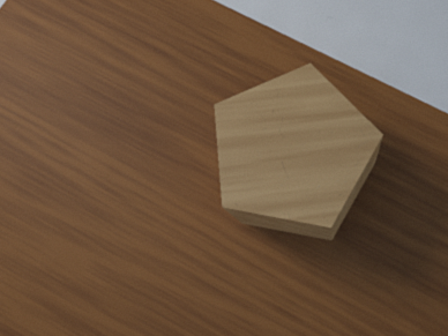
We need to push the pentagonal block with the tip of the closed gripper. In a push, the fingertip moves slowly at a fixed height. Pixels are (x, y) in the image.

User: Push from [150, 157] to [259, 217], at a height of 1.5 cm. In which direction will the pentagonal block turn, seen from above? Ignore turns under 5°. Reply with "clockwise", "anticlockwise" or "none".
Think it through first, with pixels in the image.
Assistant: In the image, it goes mostly right.
The center of mass is at [296, 160].
The push's line passes below the center of mass.
Pushing right, below the center of mass, turns it counterclockwise.
Answer: anticlockwise
